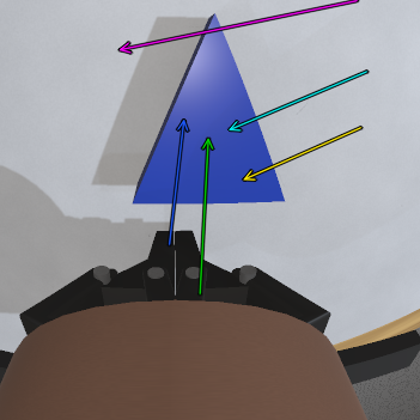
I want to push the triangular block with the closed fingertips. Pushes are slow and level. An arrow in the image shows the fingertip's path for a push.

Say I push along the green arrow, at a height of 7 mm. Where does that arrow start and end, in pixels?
From (200, 294) to (208, 139)

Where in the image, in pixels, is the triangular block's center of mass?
(209, 138)

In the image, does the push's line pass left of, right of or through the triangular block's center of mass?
Through it

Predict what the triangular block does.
It slides along with almost no turn.
